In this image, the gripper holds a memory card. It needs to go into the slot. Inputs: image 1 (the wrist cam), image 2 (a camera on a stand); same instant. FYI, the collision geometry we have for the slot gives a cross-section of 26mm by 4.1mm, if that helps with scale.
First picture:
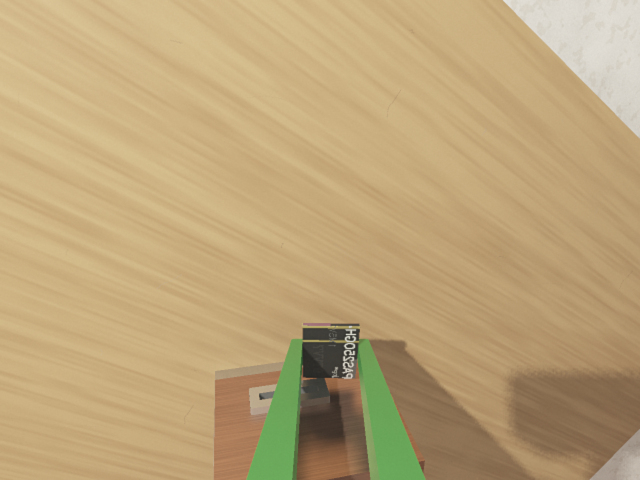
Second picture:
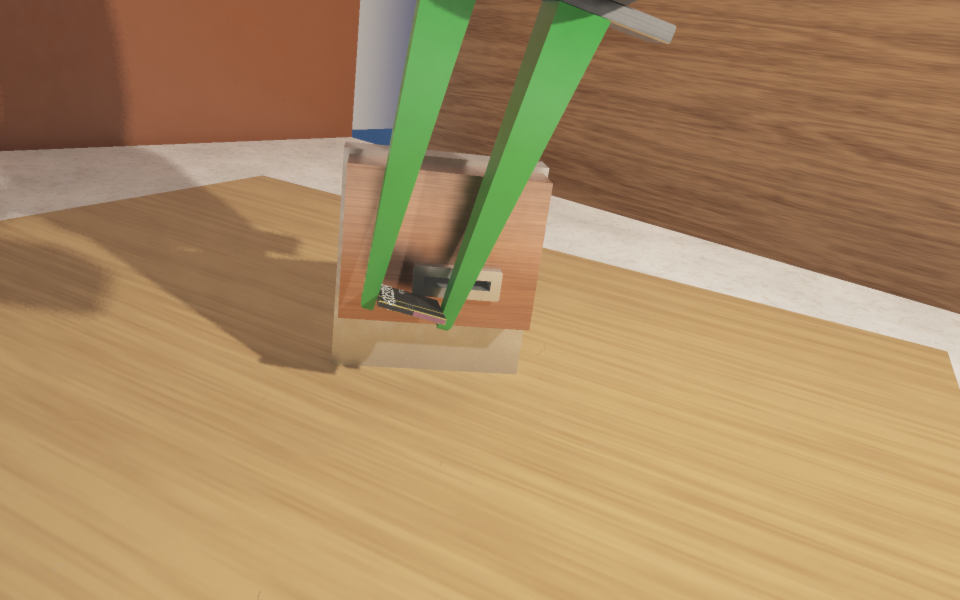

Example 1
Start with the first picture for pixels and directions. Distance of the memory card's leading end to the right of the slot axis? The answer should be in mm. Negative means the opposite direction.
18
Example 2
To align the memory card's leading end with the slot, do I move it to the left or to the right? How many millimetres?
left, 18 mm
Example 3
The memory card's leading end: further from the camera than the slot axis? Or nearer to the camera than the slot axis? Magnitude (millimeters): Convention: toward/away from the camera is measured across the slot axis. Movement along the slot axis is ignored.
further, 9 mm
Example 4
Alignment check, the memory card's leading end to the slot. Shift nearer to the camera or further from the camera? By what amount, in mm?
nearer, 9 mm
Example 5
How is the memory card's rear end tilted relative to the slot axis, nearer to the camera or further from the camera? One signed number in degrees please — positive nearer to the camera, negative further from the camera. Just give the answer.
9
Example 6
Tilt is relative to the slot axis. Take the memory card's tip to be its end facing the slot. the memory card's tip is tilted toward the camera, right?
no
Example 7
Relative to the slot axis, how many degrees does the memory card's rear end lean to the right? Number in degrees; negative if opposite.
1
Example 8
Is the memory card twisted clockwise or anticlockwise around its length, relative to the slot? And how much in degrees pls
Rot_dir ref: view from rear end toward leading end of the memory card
clockwise, 12°
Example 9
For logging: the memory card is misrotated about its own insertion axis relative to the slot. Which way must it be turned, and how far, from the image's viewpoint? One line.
counterclockwise 12 degrees
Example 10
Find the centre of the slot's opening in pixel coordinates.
(289, 392)
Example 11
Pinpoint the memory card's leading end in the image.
(328, 376)
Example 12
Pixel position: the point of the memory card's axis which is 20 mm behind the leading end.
(330, 345)
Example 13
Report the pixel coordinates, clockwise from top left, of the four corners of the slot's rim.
(258, 393), (317, 384), (319, 391), (259, 400)
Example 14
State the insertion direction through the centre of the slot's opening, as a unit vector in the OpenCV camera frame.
[0.00, 0.92, 0.39]
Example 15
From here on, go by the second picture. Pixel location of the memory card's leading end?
(406, 294)
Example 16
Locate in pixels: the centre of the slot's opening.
(457, 283)
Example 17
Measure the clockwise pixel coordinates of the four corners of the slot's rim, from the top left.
(424, 276), (491, 281), (489, 291), (423, 286)
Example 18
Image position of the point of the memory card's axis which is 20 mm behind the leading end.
(410, 305)
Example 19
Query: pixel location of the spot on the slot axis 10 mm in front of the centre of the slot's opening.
(460, 293)
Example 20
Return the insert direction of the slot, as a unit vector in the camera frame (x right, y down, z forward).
[-0.12, -0.36, 0.92]
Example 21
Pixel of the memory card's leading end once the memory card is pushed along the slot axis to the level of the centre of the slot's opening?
(406, 293)
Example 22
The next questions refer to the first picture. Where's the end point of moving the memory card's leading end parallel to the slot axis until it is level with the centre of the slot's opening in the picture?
(328, 377)
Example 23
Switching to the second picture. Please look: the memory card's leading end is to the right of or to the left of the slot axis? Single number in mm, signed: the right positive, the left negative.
-20
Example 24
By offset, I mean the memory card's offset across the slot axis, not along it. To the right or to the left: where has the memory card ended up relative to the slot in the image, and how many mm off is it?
To the left, 20 mm
